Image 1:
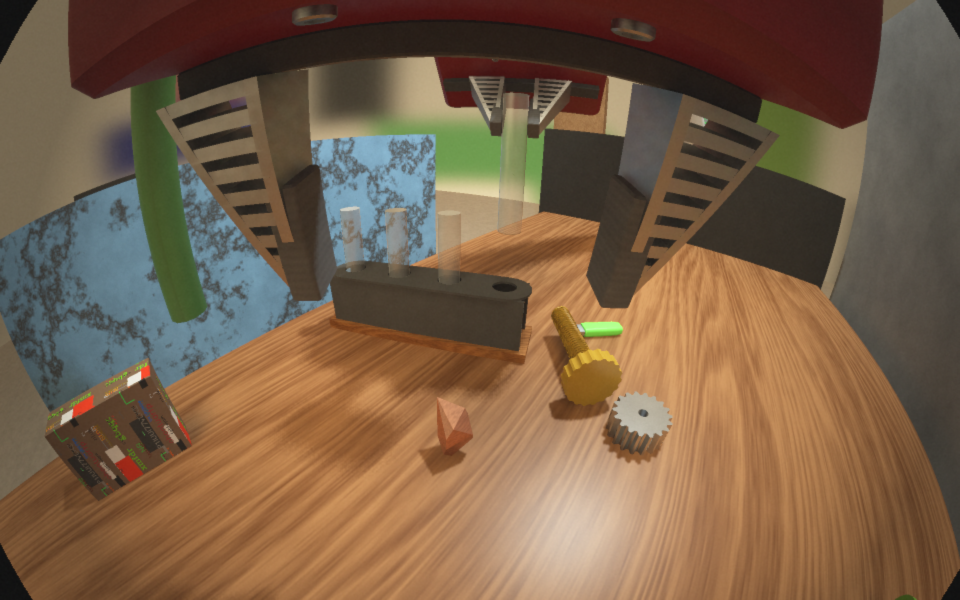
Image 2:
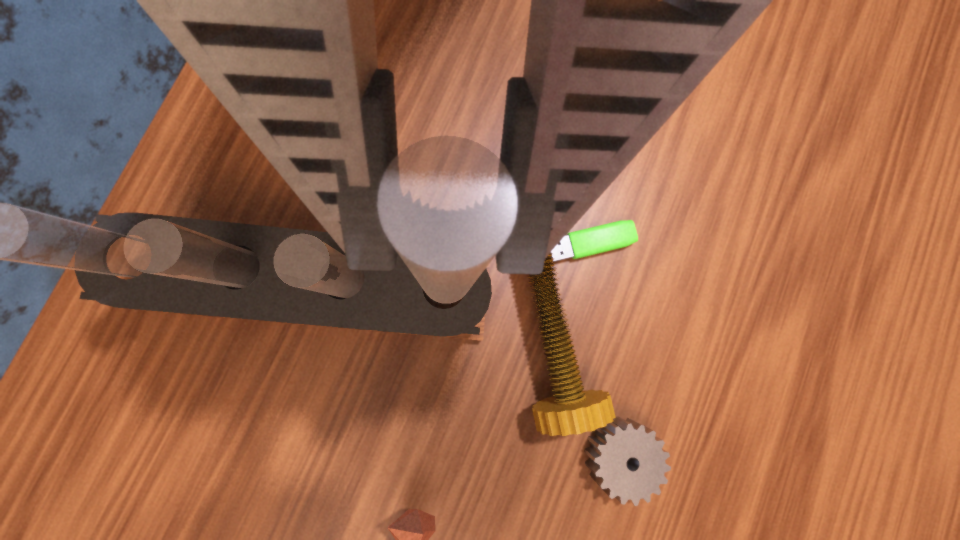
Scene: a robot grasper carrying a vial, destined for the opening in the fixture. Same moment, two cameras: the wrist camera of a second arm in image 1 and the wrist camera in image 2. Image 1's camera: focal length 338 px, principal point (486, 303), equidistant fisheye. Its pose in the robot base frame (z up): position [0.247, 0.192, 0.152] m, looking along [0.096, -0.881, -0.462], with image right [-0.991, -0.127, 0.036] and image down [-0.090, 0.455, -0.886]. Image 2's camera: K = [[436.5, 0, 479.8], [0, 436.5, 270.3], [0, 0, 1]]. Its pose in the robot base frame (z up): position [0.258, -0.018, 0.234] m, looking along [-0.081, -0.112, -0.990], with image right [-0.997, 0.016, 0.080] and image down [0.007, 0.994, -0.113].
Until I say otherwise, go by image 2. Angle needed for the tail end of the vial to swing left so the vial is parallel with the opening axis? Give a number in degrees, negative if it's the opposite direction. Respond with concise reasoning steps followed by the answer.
Tip at (446, 279)
50 mm back along its center line: (446, 256)
If it were straight, that would be at (447, 256)
The difference has a component of 0.1 px left
At about 4.67 px/mm, that's 0.1 / 4.67 = 0.0 mm
Its tail end leans asin(0.0 / 50) = 0° that way
=> 0
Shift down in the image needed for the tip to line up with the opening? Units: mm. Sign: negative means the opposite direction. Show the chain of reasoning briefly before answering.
Tip at (446, 279), opening at (444, 287)
Gap along the axis ≈ 41.2 mm
Pushed straight in, it lands at (446, 288)
Its miss has a component of 1.1 px down in the image
Scale that way ≈ 2.37 px/mm
Offset = 1.1 / 2.37 = 0.5 mm
=> -0.5
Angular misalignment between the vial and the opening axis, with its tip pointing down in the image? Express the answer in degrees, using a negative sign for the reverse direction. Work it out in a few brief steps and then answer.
Tip at (446, 279)
50 mm back along its center line: (446, 256)
If it were straight, that would be at (447, 256)
The difference has a component of 0.4 px up in the image
At about 4.61 px/mm, that's 0.4 / 4.61 = 0.1 mm
Its tail end leans asin(0.1 / 50) = 0° that way
=> 0
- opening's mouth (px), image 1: (504, 286)
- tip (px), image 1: (509, 232)
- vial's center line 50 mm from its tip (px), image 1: (513, 159)
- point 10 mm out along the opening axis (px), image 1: (505, 273)
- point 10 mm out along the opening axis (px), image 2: (444, 285)
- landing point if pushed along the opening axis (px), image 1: (505, 286)
